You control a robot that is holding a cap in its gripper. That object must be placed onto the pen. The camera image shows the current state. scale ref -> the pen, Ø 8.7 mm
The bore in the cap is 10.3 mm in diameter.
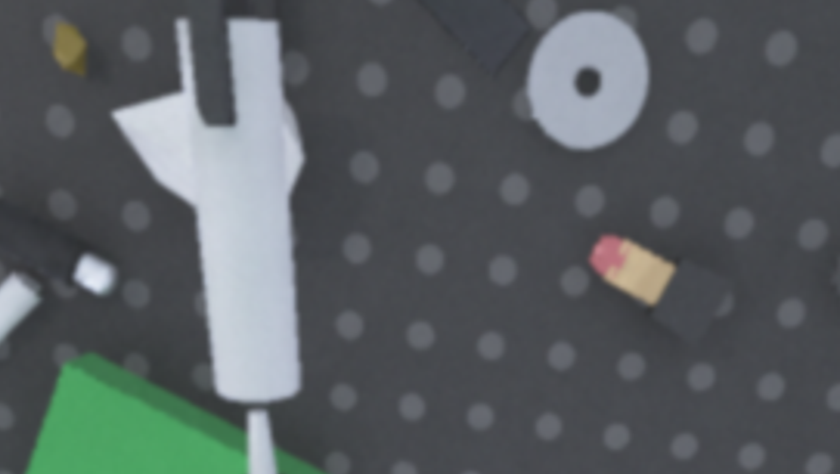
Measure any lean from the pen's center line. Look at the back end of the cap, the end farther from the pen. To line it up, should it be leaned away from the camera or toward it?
Away
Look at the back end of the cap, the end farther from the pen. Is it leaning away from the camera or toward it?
Toward it
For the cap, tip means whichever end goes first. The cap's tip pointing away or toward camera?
away
